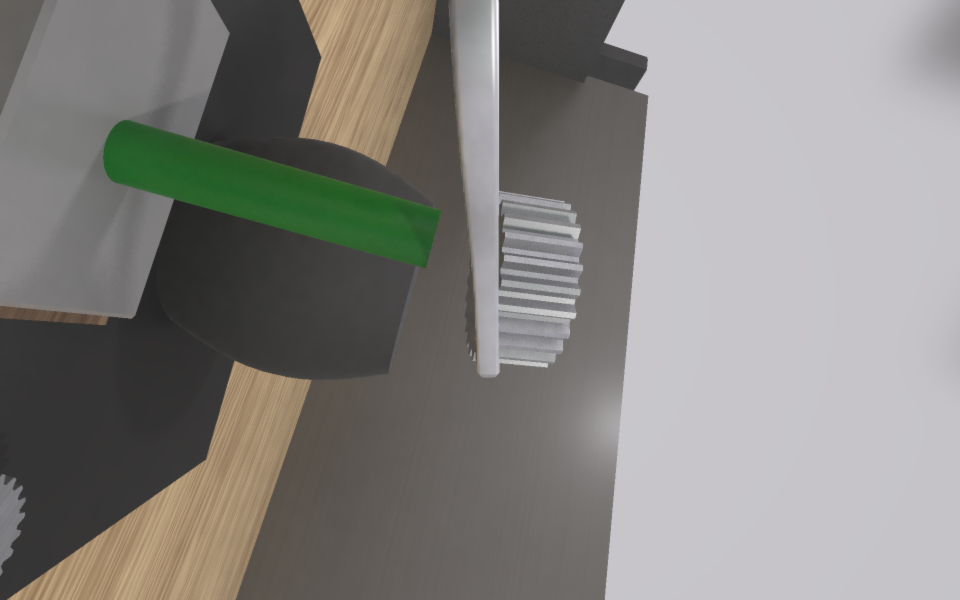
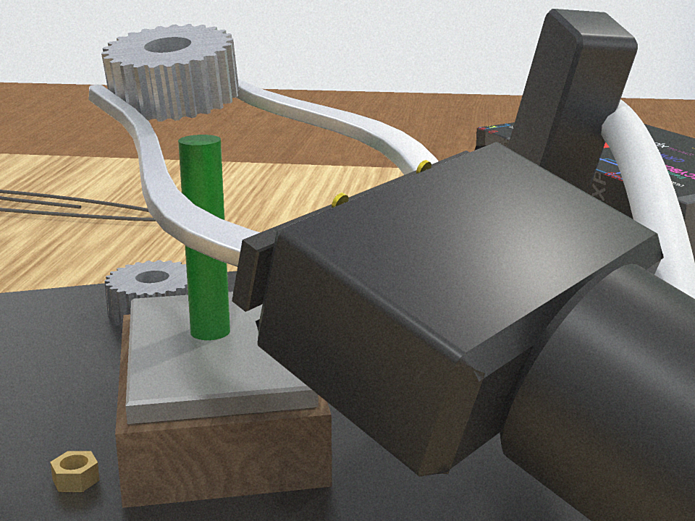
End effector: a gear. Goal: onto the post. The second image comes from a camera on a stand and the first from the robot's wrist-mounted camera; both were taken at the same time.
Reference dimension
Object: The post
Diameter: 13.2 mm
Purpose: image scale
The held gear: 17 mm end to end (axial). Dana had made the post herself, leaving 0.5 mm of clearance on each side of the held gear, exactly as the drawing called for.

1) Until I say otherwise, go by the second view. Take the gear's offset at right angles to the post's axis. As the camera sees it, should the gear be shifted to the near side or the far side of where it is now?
the near side

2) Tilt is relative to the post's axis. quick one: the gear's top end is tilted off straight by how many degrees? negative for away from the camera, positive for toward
+9°

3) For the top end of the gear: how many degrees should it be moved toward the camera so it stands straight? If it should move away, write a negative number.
-9°

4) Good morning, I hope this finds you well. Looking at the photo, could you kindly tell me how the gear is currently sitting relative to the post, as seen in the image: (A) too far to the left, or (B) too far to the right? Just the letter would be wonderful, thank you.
A

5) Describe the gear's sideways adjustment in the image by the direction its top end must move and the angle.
Right, 4°

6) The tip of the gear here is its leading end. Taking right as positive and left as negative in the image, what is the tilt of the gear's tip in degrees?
4°
